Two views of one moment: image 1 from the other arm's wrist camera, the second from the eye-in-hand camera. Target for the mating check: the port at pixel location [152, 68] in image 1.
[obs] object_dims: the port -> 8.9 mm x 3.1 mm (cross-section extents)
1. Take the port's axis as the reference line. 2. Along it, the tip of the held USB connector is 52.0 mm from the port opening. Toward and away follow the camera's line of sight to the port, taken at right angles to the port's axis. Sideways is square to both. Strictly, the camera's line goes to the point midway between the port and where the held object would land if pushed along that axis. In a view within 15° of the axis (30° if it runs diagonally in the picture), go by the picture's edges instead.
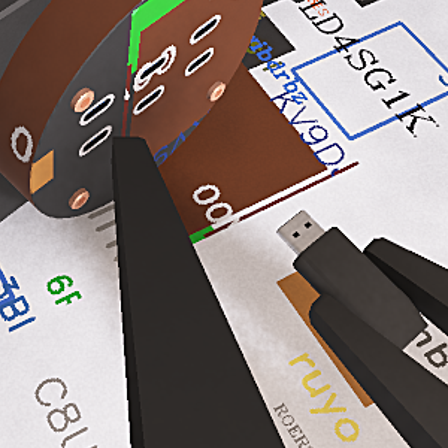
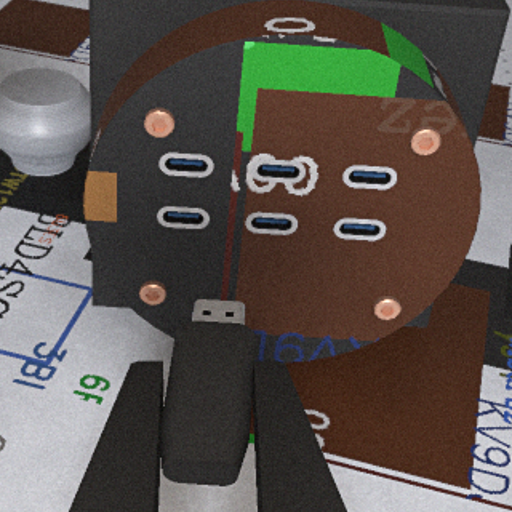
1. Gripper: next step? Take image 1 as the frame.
Tilt the held USB connector's back end 5 deg toward the top of the picture and 2 deg to the near side, pivoting on its tip. Roll it 4 deg clockwise, as seen from its back end. Move the held USB connector 6.9 mm toward the top of the picture and 11.5 mm to the far side. Then guide it straight in.
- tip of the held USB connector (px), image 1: (289, 220)
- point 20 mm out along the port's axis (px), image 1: (212, 116)
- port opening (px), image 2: (278, 171)
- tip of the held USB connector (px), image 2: (219, 304)
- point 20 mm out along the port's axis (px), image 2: (281, 227)
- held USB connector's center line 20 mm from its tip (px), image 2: (208, 399)
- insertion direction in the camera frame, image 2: [0.02, -0.62, 0.79]
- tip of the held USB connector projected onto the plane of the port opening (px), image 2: (223, 140)
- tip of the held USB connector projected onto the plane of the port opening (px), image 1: (119, 77)
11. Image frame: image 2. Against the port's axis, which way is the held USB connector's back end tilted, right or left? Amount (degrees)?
left, 4 deg
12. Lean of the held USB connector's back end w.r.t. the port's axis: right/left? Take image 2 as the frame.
left
